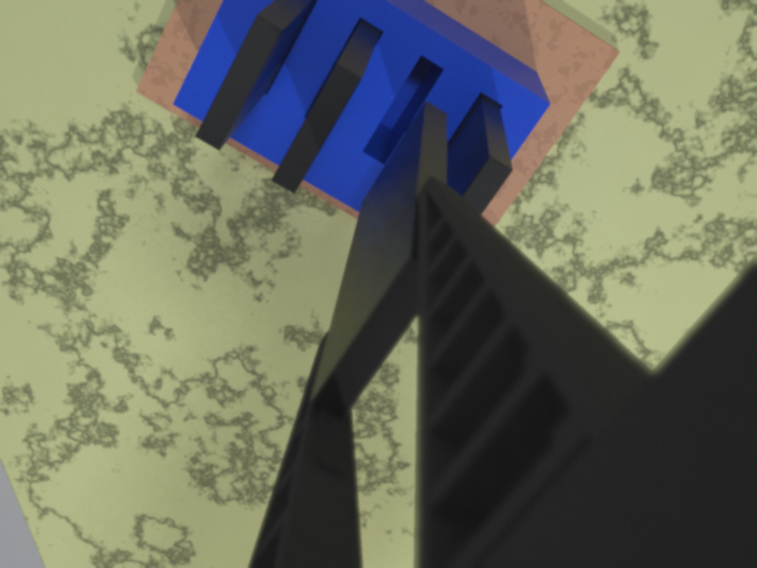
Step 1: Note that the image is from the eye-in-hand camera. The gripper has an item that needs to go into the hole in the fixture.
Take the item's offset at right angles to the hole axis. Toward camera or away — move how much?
3.1 mm toward the camera.
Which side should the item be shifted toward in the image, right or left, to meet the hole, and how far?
Left, 2.3 mm
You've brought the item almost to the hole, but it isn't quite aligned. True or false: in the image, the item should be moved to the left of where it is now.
True
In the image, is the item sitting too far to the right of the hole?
Yes
